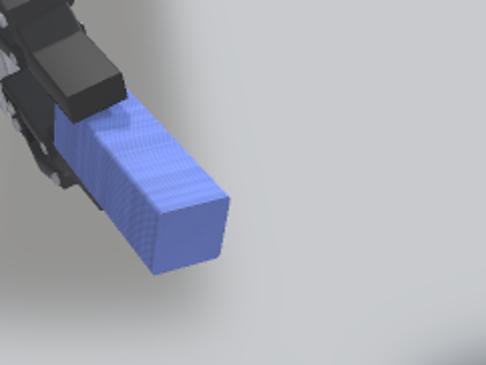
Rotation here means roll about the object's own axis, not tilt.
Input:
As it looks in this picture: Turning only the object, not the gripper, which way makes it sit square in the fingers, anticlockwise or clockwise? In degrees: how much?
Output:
Anticlockwise, 17 deg
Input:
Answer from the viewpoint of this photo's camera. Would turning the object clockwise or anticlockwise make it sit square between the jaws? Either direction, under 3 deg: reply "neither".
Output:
Anticlockwise
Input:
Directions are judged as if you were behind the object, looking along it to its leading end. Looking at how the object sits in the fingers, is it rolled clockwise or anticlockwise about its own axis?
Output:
Anticlockwise
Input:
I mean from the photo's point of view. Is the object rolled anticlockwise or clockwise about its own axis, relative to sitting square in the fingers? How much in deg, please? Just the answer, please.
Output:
Clockwise, 17 deg
